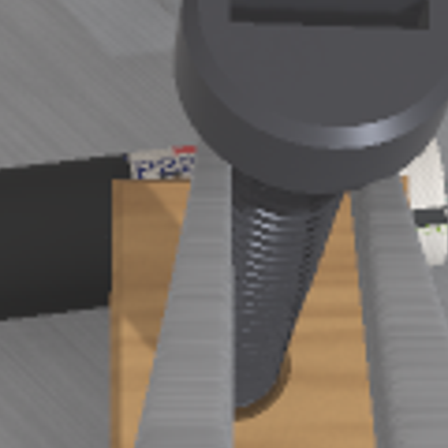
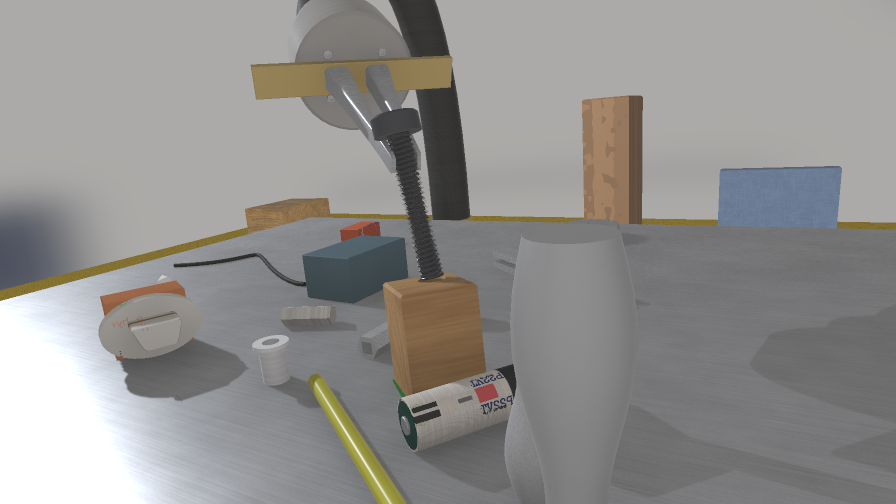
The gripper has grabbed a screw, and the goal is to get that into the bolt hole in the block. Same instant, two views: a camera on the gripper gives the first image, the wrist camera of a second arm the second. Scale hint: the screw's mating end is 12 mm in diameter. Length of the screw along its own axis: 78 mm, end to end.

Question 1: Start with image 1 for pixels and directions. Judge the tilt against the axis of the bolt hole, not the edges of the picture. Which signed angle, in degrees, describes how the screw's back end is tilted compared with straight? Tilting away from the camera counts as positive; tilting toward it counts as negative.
-5.1°
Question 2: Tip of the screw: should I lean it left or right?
Right.
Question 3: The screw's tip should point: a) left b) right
b
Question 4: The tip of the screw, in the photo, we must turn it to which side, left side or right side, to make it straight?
right
